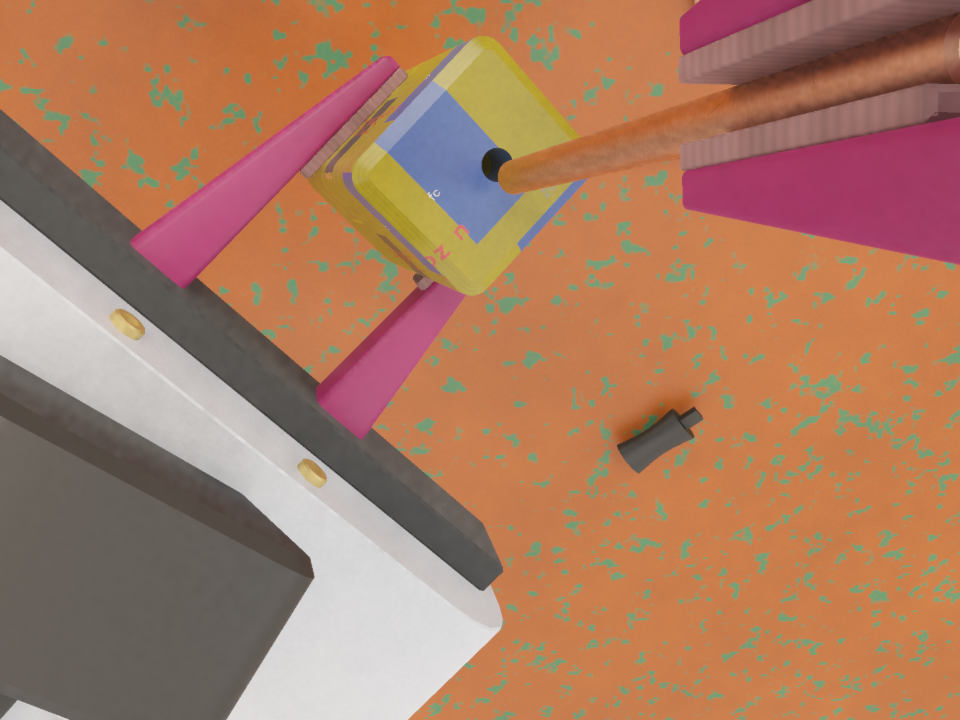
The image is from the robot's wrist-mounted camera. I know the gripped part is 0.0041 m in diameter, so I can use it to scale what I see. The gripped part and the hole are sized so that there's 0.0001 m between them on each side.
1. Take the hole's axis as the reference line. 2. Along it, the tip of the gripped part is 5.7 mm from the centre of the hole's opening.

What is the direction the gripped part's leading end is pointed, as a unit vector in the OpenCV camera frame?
[-0.32, -0.09, 0.94]

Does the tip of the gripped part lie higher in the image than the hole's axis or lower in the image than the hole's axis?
lower

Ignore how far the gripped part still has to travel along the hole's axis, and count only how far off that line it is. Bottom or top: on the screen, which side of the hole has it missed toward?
bottom

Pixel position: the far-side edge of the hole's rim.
[513, 164]

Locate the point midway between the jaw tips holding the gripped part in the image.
[710, 115]

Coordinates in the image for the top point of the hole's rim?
[497, 147]

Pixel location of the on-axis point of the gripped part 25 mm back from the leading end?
[604, 152]

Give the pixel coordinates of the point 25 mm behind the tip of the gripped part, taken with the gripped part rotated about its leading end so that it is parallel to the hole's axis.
[602, 178]

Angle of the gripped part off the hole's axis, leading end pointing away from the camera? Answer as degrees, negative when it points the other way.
-1

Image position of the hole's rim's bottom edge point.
[497, 182]

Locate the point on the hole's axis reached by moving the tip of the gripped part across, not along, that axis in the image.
[512, 164]

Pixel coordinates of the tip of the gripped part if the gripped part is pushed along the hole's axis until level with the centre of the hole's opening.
[497, 177]

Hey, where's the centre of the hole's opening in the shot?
[497, 165]

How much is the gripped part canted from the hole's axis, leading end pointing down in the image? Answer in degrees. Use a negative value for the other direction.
6

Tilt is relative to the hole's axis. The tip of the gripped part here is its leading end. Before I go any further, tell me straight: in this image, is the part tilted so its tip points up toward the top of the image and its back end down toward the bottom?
No
